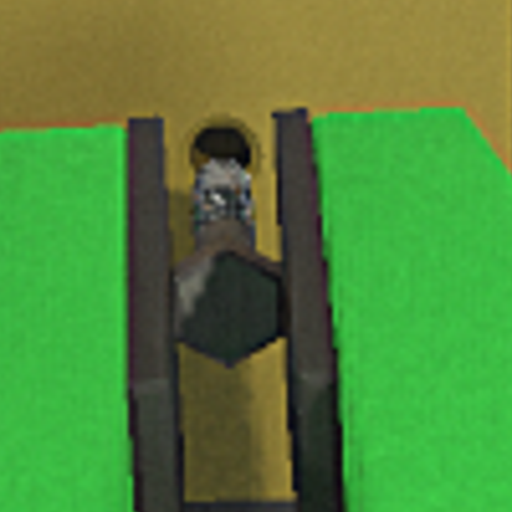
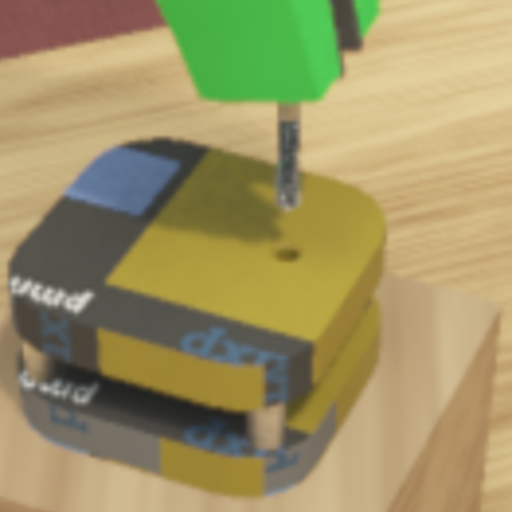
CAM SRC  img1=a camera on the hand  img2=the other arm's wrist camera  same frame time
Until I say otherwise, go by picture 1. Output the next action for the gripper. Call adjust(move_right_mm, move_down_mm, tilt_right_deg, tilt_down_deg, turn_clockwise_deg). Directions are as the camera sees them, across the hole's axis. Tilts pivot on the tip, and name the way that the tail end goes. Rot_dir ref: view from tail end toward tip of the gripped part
adjust(0.0, 0.0, 0, 0, 0)
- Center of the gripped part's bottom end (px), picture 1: [221, 188]
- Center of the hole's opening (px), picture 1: [220, 156]
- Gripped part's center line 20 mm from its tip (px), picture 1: [226, 282]
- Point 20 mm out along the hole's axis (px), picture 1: [225, 243]
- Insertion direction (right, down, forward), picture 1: [0.02, -0.18, 0.98]
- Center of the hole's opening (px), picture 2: [286, 251]
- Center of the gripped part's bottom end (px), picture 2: [287, 202]
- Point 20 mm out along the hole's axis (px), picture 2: [288, 122]
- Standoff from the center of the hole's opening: 7.9 mm
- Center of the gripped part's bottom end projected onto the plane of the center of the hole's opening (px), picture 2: [287, 251]
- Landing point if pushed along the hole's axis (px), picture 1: [219, 156]
